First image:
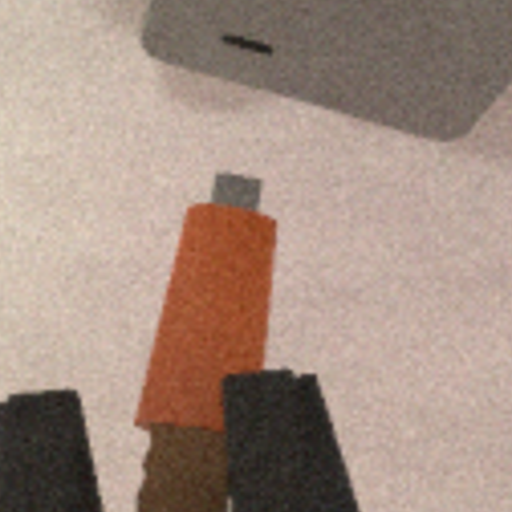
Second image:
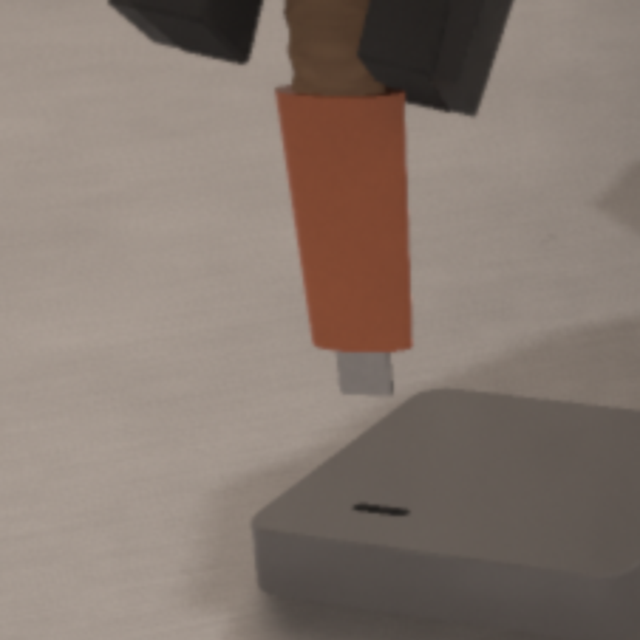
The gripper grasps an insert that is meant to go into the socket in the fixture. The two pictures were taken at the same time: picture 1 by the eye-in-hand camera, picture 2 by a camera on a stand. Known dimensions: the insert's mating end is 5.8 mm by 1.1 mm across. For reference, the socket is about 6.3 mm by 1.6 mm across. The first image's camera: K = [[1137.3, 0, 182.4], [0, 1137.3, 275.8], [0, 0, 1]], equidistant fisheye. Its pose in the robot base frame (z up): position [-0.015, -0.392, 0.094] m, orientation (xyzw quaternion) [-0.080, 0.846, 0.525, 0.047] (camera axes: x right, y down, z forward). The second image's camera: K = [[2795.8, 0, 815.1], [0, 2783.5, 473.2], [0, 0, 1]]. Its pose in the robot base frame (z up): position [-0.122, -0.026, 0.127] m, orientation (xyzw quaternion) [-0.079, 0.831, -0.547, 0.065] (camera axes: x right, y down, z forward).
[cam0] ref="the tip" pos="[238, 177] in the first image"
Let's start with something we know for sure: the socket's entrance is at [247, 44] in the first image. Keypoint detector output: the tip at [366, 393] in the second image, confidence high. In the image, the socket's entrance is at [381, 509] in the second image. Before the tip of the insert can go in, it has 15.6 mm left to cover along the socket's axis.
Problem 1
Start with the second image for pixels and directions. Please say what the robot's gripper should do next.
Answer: Turn the insert 10° clockwise, as seen from its rear end. Shift the insert 5.6 mm away from the viewer. Then guide it straight in.
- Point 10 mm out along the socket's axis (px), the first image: [236, 110]
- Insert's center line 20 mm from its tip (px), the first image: [213, 331]
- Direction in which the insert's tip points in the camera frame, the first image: [0.16, -0.88, 0.44]
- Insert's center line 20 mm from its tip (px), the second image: [350, 208]
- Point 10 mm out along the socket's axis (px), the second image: [373, 423]
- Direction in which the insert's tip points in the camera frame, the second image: [0.02, 0.92, 0.39]
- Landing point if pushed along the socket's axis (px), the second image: [379, 531]
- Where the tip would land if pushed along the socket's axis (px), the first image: [255, 73]

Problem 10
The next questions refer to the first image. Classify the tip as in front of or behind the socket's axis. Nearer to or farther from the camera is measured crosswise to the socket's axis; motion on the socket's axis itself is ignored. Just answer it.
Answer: Behind

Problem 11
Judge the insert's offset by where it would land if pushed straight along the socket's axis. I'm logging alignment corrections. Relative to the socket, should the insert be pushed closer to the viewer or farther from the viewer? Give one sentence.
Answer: It should be pushed closer to the viewer.
